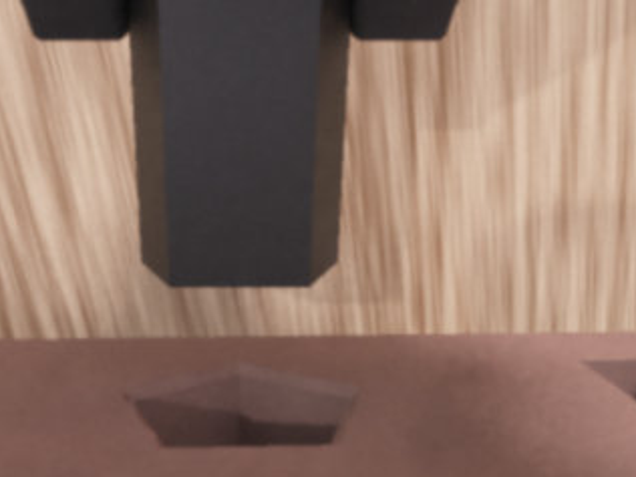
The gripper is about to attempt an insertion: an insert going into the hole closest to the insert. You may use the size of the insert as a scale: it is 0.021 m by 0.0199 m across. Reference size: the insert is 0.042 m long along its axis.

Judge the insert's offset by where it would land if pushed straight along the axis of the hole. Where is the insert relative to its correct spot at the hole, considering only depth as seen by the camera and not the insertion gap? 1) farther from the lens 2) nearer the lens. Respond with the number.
1

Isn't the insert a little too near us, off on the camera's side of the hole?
No

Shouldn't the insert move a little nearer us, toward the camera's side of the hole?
Yes
